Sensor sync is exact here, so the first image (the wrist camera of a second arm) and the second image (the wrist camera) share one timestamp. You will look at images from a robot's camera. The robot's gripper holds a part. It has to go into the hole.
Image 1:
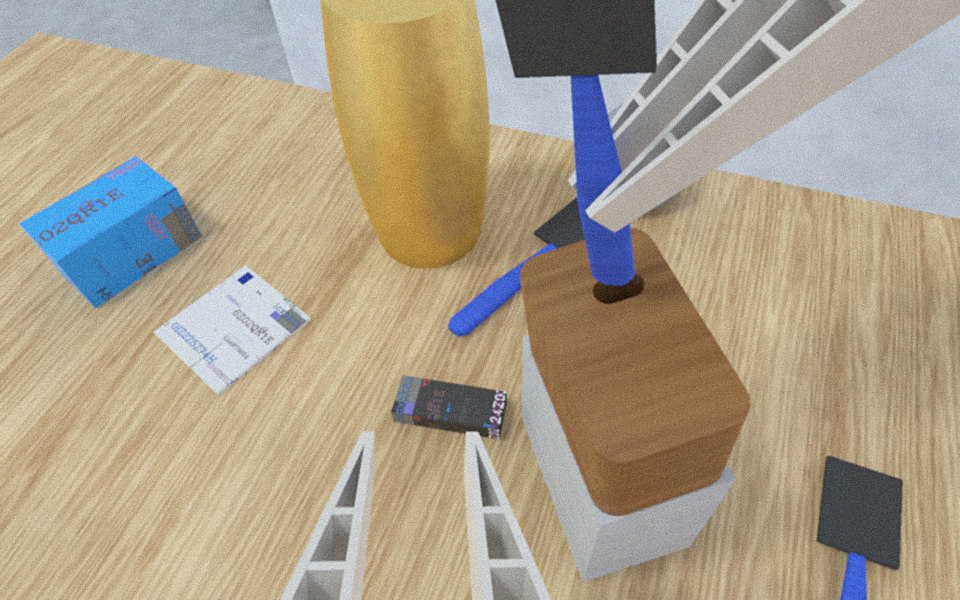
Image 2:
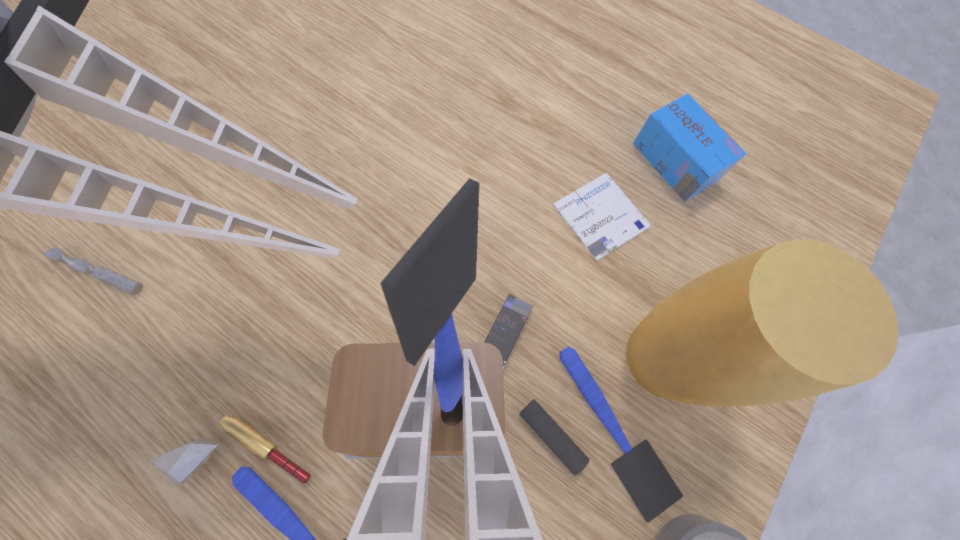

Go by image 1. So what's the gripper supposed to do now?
Tilt the part's tail end 6° right and 3° away from the camera, pivoting on its leading end. Roll it 32° counterclockwise, as seen from its tail end. Move the part 1 mm right. Then guide it straight in.
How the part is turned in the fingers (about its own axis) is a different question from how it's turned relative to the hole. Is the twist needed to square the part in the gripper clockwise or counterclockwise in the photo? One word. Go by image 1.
counterclockwise
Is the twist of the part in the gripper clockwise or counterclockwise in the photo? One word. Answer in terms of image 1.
clockwise
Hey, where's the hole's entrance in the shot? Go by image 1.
[618, 287]
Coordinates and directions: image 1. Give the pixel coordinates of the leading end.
[614, 280]
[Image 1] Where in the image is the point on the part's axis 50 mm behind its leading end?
[597, 167]
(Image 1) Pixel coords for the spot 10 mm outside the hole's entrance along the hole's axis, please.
[619, 268]
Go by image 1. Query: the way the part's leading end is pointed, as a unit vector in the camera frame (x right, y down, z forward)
[0.25, 0.53, 0.81]
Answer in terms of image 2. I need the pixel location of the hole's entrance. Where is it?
[452, 405]
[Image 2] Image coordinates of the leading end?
[451, 399]
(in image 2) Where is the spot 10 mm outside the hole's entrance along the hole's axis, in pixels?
[451, 401]
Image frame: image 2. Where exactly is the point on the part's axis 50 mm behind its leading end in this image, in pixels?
[447, 356]
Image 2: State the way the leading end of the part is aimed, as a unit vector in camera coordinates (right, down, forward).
[-0.04, 0.55, 0.84]
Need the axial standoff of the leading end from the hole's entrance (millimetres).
5 mm
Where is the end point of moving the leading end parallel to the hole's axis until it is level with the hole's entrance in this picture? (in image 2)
[452, 401]
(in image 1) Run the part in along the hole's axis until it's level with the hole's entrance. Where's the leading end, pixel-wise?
[613, 289]
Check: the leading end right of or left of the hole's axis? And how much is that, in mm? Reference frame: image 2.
0 mm
